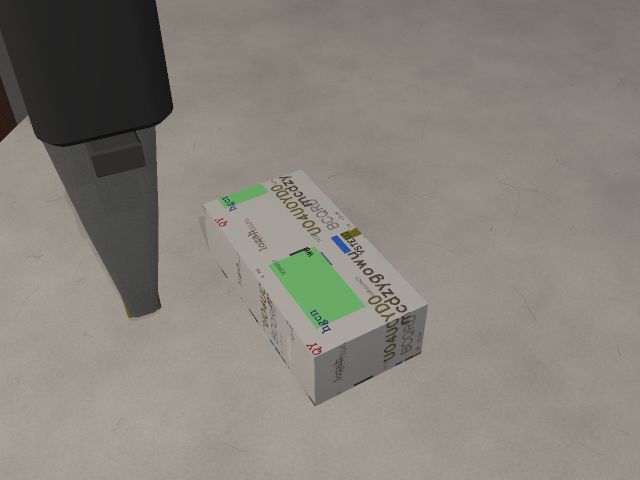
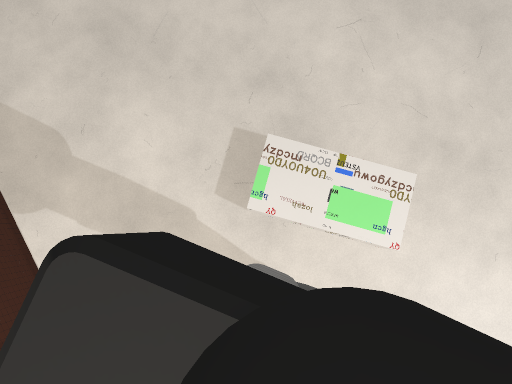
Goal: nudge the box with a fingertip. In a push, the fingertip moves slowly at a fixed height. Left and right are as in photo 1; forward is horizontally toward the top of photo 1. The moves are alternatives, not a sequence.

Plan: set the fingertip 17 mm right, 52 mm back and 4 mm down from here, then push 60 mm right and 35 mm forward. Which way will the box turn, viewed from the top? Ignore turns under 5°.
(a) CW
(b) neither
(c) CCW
c

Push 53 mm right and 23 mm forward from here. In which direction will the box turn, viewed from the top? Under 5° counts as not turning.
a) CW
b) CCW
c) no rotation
a

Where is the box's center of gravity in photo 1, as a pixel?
(307, 275)

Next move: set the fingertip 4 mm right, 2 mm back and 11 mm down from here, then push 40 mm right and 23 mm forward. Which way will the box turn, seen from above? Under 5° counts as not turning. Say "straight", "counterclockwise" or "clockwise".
clockwise

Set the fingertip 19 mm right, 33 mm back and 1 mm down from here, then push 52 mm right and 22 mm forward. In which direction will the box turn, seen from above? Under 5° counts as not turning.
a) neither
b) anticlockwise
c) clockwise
b

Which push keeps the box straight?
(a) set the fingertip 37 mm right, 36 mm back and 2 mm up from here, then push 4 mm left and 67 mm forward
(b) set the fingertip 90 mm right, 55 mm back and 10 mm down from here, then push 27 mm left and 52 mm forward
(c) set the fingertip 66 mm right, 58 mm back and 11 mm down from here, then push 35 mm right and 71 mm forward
(b)

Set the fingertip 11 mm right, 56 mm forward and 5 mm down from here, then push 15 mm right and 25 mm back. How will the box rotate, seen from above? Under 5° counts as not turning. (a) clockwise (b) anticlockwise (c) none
b

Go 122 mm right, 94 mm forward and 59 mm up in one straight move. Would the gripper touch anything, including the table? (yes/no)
no

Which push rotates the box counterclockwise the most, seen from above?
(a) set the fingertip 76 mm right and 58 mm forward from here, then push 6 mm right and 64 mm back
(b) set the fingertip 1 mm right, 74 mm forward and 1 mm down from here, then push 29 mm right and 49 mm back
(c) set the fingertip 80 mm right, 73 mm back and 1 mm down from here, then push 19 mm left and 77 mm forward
(b)
